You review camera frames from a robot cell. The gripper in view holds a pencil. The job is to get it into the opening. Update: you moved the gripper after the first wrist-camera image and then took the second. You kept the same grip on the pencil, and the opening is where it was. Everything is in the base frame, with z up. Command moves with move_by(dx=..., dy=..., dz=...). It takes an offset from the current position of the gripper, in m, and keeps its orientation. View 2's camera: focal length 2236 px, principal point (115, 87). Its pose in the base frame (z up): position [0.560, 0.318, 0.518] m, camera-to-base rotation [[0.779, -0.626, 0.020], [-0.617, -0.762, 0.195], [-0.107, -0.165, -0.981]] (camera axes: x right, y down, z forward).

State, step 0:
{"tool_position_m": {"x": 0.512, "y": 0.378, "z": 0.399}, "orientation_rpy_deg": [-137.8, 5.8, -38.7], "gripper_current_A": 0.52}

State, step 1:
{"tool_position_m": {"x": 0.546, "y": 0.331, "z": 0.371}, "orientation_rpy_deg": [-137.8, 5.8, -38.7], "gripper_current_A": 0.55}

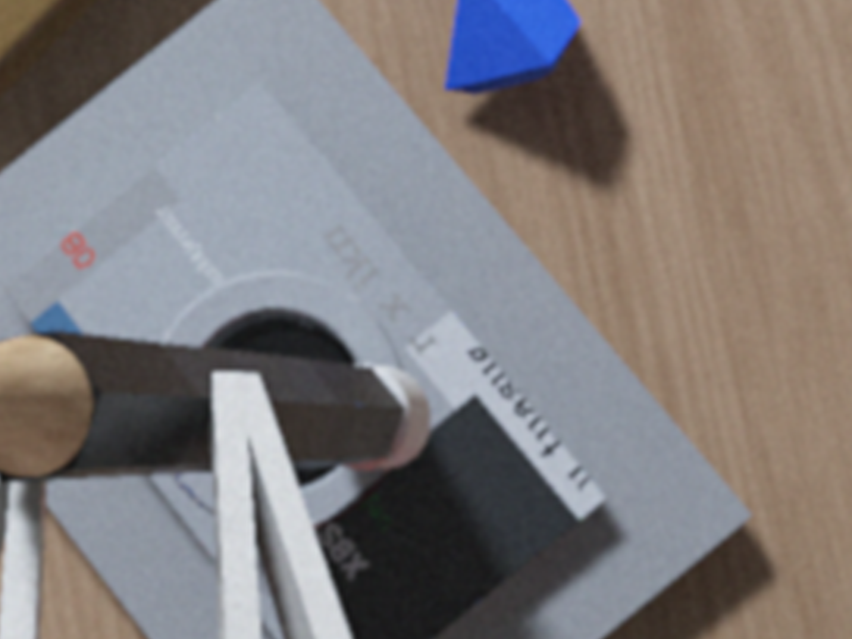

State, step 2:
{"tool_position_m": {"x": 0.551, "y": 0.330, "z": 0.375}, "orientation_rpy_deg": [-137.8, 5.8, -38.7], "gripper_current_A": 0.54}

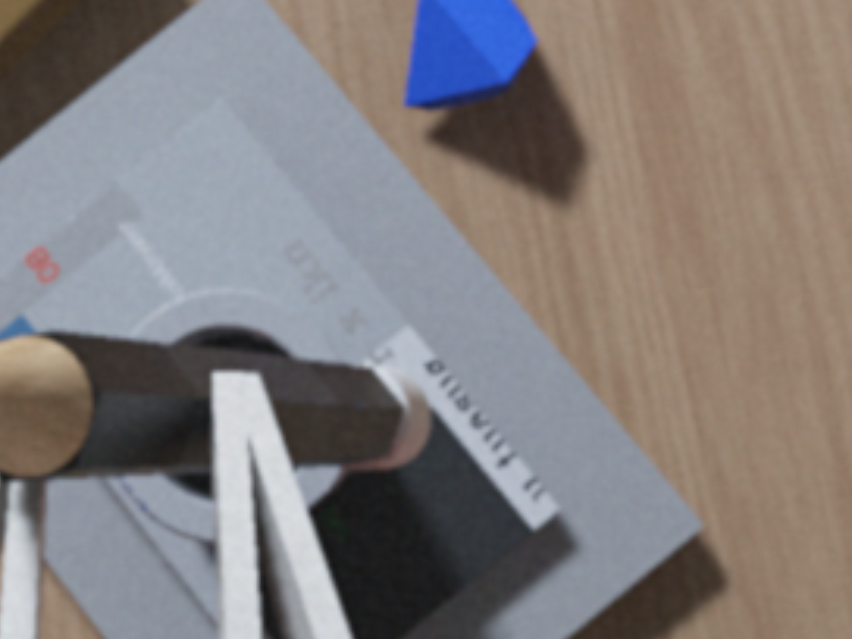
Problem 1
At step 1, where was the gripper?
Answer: {"x": 0.546, "y": 0.331, "z": 0.371}
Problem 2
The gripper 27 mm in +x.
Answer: move_by(dx=0.027, dy=0.000, dz=0.000)
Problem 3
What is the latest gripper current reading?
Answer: 0.54 A
